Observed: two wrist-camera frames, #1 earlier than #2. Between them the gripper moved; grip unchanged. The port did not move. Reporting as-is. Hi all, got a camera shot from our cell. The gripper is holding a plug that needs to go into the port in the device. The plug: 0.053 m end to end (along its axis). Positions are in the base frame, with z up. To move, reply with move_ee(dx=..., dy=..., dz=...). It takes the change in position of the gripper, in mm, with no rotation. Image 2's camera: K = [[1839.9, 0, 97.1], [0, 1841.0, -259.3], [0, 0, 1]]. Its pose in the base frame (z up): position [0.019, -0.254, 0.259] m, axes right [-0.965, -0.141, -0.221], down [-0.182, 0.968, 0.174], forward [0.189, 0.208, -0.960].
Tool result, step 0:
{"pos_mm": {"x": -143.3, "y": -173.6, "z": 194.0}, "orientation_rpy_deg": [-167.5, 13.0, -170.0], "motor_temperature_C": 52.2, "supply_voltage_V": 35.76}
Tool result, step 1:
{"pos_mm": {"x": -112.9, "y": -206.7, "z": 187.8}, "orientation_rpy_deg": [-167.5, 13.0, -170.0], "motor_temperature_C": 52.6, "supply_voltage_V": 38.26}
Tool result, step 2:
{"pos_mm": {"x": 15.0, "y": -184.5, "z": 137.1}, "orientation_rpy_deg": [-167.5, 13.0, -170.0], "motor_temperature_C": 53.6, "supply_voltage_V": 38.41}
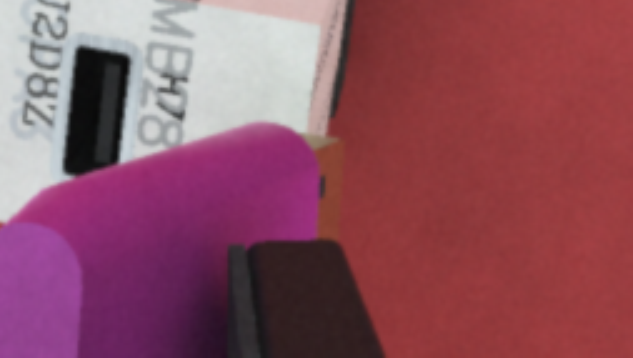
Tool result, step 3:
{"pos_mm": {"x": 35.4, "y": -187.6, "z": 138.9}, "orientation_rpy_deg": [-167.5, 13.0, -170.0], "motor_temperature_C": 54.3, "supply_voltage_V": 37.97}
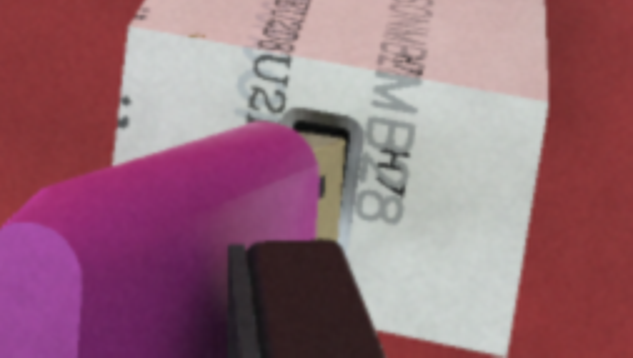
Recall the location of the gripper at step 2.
{"x": 15.0, "y": -184.5, "z": 137.1}

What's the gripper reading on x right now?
35.4

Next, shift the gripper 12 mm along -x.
move_ee(dx=-12.0, dy=0.0, dz=0.0)

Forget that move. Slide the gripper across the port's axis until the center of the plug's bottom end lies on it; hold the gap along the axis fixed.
move_ee(dx=0.7, dy=0.9, dz=0.0)

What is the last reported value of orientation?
[-167.5, 13.0, -170.0]
